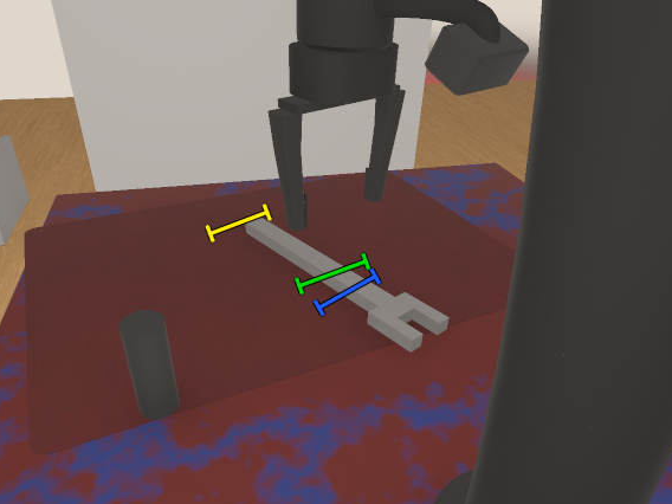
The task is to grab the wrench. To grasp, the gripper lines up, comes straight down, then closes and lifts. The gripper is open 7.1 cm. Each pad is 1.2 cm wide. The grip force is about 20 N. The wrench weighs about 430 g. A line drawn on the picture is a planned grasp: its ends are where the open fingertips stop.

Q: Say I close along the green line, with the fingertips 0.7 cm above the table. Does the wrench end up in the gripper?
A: Yes
